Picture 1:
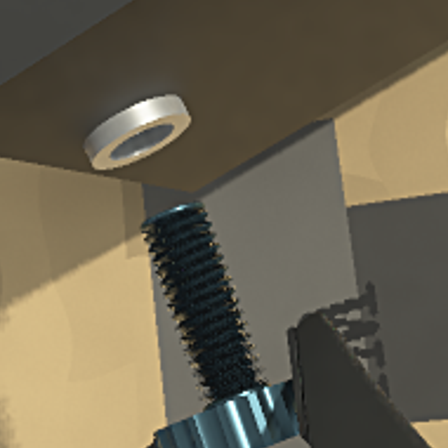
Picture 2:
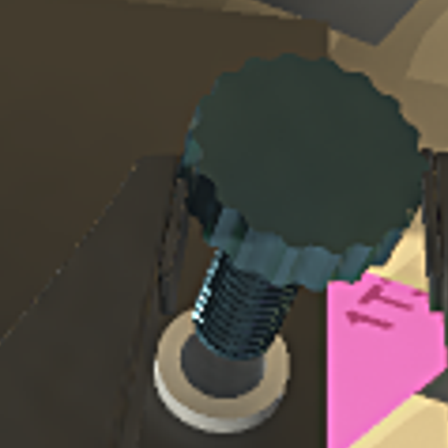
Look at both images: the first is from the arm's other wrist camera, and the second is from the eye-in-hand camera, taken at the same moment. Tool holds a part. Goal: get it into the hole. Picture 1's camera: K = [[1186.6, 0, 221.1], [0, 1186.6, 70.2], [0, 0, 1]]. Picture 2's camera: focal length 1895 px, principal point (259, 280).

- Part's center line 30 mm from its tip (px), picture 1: (246, 425)
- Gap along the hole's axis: 11.9 mm
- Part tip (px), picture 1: (171, 214)
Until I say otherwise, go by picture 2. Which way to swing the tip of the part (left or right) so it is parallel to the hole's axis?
Right
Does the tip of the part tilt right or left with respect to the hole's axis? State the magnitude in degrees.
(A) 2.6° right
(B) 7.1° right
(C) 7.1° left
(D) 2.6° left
C
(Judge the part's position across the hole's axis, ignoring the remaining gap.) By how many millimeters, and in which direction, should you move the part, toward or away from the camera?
2.4 mm away from the camera
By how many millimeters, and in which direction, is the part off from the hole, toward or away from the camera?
2.4 mm toward the camera
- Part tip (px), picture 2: (234, 324)
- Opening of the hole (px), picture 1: (142, 142)
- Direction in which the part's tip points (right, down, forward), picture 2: [-0.24, 0.53, 0.81]
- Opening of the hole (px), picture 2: (223, 360)
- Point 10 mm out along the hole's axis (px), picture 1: (172, 202)
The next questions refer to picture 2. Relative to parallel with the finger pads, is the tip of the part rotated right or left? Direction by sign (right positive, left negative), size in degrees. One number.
-16.6
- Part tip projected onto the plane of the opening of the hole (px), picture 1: (135, 140)
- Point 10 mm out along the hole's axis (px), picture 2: (232, 315)
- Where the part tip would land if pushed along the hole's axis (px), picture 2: (223, 379)
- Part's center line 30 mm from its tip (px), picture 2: (303, 168)
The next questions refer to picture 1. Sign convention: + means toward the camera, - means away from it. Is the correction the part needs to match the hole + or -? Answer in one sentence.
The correction is -.
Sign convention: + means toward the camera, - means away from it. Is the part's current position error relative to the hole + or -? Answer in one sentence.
The error is +.
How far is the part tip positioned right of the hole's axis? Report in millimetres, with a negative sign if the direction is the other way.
-0.8
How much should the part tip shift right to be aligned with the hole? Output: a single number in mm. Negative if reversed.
0.8
